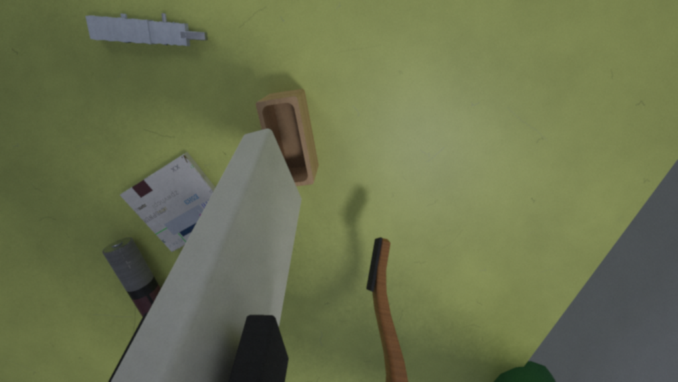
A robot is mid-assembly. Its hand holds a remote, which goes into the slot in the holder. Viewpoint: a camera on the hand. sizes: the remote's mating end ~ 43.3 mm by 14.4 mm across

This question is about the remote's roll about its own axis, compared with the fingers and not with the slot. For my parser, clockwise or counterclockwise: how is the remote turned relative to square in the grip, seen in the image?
counterclockwise
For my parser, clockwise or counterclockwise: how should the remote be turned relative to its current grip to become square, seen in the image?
clockwise
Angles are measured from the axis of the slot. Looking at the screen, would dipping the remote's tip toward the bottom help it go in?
Yes
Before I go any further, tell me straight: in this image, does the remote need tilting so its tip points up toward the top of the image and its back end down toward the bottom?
No
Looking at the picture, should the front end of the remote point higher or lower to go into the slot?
lower
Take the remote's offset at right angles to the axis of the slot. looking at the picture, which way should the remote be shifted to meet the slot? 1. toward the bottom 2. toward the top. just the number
2
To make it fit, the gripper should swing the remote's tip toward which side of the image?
Right
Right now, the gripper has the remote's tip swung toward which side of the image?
Left
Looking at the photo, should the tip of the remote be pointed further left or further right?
It should be pointed further right.
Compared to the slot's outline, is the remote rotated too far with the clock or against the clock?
against
